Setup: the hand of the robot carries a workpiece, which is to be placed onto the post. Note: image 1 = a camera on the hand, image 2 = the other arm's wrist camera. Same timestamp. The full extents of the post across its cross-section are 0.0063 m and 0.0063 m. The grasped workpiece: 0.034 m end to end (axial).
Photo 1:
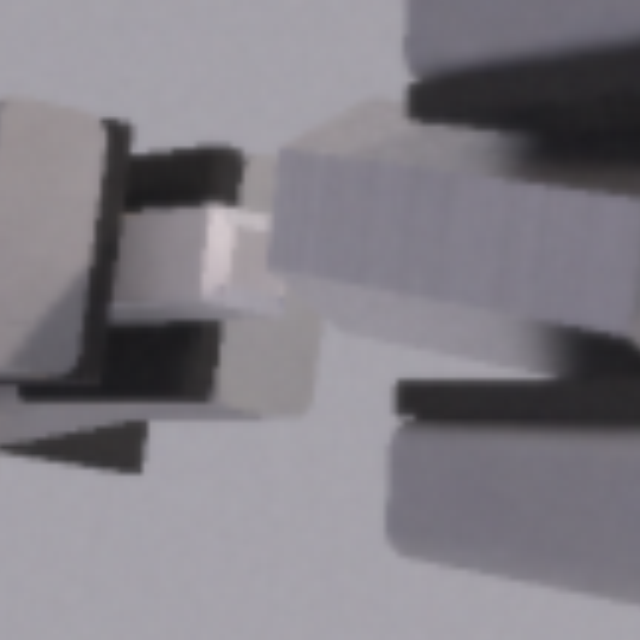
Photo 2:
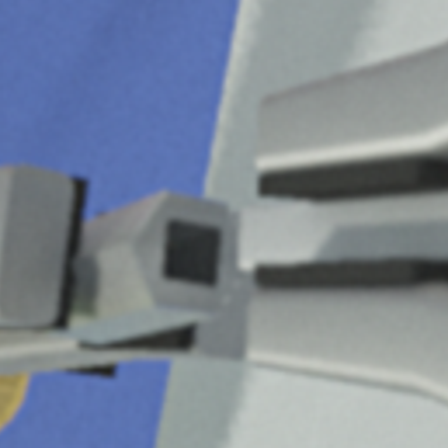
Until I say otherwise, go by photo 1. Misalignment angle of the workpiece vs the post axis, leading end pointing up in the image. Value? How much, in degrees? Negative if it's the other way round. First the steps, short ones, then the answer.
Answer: Leading end at [351, 215]
20 mm back along its center line: [559, 249]
If it were straight, that would be at [541, 199]
The difference has a component of 51.4 px down in the image
At about 17.47 px/mm, that's 51.4 / 17.47 = 2.9 mm
Its tail end leans asin(2.9 / 20) = 8° that way, so its leading end points up in the image
Answer: 8
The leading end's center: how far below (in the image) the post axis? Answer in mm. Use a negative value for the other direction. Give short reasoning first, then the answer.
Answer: Leading end at [351, 215], post at [257, 260]
Gap along the axis ≈ 8.6 mm
Pushed straight on, it lands at [279, 221]
Its miss has a component of 37.8 px up in the image
Scale that way ≈ 15.63 px/mm
Offset = 37.8 / 15.63 = 2.4 mm
Answer: -2.4
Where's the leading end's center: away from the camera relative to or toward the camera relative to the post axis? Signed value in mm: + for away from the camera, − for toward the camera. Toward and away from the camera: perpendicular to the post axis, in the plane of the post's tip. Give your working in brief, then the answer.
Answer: Photo 1: leading end at [351, 215], post at [257, 260]
Photo 2: leading end at [192, 253], post at [258, 240]
Let g be the gap along the axis, d the offset away from photo 1's camera, and s the offset downward in photo 1
s ≈ -2.4 mm
In photo 1 it looks 6.1 mm out along the axis: 0.52 g + 0.85 d + 0.01 s = 6.1
In photo 2 it looks 0.9 mm across the axis (down is positive): 0.93 d + 0.36 s = 0.9
Solving: g = 8.7 mm, d = 1.9 mm
Answer: 1.9
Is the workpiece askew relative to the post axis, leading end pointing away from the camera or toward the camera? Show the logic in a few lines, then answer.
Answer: If it were straight, the workpiece would be seen about 33° from end-on
It's seen about 37° from end-on
Its tail end leans 37 - 33 = 4° away from the camera, so its leading end points toward the camera
Answer: toward
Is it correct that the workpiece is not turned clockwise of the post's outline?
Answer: Yes
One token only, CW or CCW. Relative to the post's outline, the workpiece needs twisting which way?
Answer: CW
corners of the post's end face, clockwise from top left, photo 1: [228, 213], [296, 228], [286, 307], [217, 293]
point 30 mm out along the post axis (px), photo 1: [531, 242]
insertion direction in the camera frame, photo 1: [-0.57, -0.06, 0.82]
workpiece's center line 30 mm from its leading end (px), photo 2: [88, 285]
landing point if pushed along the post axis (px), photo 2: [235, 250]
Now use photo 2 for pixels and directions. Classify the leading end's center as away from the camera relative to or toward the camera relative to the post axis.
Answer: toward
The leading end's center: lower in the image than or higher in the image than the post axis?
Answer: lower
